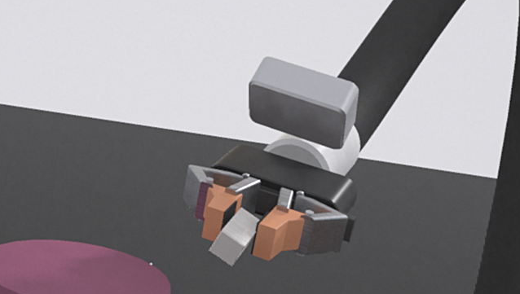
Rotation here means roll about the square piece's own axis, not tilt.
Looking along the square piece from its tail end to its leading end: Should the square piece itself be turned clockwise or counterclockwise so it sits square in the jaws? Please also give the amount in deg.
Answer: Clockwise, 19°
